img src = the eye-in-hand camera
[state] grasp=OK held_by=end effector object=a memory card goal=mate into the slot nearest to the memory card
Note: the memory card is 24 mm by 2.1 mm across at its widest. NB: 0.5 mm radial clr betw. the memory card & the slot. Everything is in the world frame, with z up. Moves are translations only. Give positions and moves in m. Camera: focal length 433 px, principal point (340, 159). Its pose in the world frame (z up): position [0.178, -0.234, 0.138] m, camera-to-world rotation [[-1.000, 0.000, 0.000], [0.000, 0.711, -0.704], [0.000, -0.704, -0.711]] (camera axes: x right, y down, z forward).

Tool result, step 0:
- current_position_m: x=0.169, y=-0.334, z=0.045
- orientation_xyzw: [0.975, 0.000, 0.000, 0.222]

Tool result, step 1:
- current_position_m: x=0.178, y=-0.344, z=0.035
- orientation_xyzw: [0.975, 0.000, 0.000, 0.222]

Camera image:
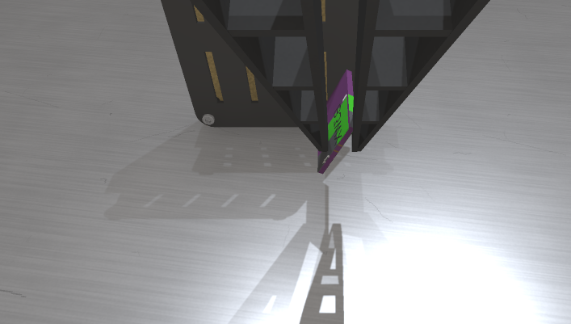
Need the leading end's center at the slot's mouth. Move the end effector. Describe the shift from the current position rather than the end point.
x=0.005, y=-0.011, z=-0.001
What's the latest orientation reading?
[0.975, 0.000, 0.000, 0.222]
